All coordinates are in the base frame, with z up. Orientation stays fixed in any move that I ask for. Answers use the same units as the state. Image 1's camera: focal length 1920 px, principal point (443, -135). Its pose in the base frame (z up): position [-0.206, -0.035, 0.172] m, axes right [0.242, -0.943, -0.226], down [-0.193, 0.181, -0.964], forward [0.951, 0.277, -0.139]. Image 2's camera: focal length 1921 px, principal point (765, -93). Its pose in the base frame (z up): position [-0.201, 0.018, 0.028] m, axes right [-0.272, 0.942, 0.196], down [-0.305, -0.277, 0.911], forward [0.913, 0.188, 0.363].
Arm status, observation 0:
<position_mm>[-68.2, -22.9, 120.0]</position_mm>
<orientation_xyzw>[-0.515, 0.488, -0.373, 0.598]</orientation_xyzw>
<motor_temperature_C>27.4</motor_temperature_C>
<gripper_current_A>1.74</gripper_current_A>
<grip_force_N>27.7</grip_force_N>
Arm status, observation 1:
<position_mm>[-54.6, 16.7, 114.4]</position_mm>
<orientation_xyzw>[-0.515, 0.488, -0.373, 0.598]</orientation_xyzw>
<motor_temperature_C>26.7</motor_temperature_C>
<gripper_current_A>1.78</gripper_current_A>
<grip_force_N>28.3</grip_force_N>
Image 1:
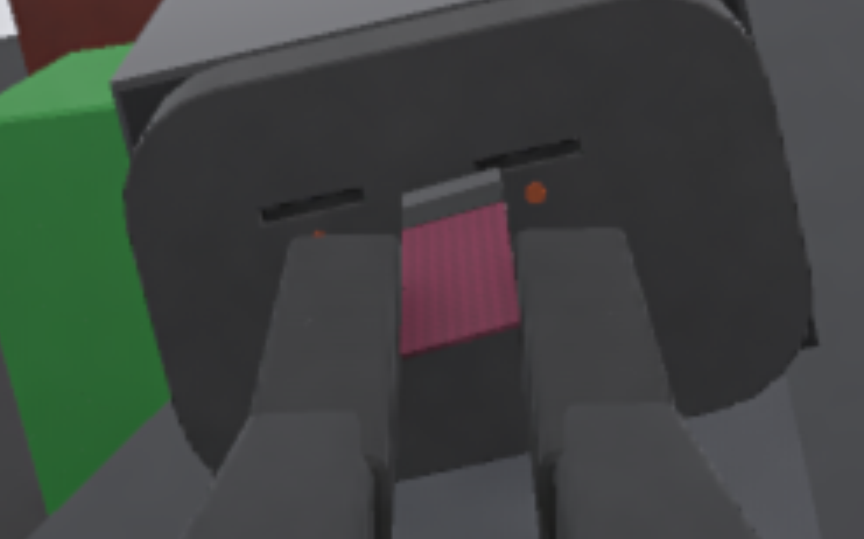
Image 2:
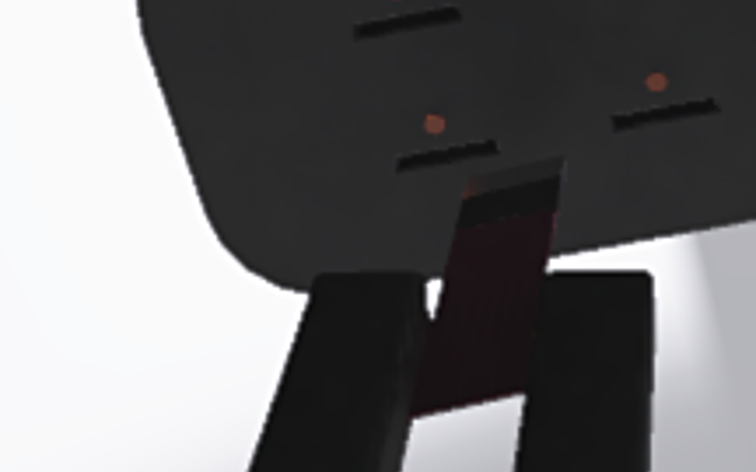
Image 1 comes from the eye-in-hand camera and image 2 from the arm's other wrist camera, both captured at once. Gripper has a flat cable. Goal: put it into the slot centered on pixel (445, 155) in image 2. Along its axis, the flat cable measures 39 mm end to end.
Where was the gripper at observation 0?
[-68.2, -22.9, 120.0]

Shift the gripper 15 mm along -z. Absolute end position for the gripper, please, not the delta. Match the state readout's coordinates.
[-54.6, 16.7, 99.4]

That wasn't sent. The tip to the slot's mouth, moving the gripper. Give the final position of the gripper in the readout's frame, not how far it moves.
[-47.9, 10.3, 113.9]

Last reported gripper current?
1.78 A
